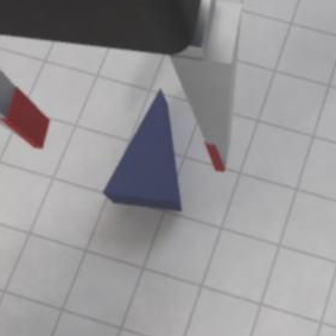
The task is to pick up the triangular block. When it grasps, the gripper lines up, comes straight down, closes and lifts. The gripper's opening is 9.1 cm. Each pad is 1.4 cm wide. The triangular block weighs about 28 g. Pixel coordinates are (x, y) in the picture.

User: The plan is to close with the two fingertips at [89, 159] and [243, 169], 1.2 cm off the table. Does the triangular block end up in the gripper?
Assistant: Yes.
